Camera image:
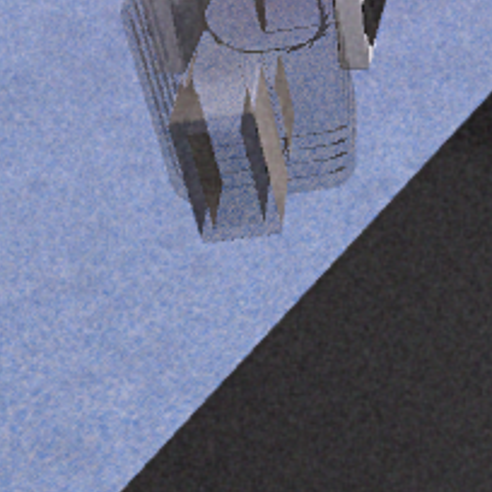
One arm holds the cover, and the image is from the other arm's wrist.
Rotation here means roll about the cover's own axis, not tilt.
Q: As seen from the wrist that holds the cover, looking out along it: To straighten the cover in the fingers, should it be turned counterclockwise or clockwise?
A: counterclockwise

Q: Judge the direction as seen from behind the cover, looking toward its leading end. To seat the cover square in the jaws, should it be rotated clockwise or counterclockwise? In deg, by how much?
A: 5° counterclockwise
